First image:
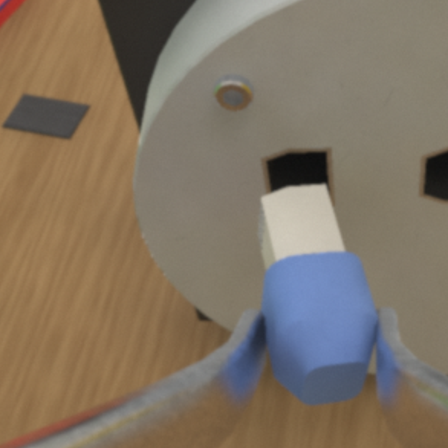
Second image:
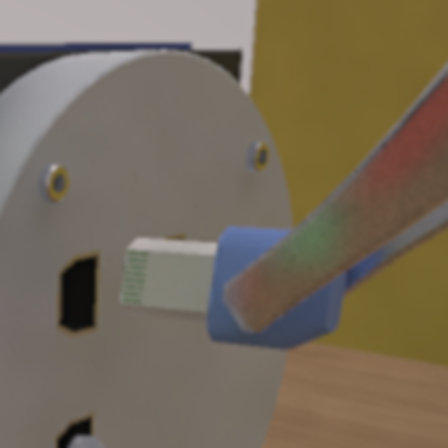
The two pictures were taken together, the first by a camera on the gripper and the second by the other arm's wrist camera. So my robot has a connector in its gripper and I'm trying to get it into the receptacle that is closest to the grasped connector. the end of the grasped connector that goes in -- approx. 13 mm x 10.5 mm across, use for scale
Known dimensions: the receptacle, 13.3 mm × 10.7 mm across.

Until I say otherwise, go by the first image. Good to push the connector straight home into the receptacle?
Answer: No. Tilt the connector's back end 13.2° left, pivoting on its leading end. Twist it 9.9° counterclockwise, as seen from its back end. Move the connector 1.2 mm right and 4.6 mm farther from the camera. Then slide it straight in.

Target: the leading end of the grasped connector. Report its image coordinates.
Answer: [290, 212]

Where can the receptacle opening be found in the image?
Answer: [298, 178]

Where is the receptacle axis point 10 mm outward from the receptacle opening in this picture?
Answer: [296, 221]

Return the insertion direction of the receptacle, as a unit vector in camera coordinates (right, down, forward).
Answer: [-0.01, -0.84, 0.54]

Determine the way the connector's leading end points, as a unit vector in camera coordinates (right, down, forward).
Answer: [-0.24, -0.82, 0.51]

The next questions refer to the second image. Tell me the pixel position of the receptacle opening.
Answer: [78, 295]

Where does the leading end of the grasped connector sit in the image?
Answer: [133, 276]

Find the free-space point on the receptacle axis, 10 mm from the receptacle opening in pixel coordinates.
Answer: [124, 301]

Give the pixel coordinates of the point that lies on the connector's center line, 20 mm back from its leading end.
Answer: [250, 287]

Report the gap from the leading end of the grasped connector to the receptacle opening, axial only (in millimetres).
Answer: 12.1

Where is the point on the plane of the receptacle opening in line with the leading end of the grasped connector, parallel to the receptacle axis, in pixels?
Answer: [76, 270]

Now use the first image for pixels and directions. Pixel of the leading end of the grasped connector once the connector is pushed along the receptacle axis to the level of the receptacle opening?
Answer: [292, 159]
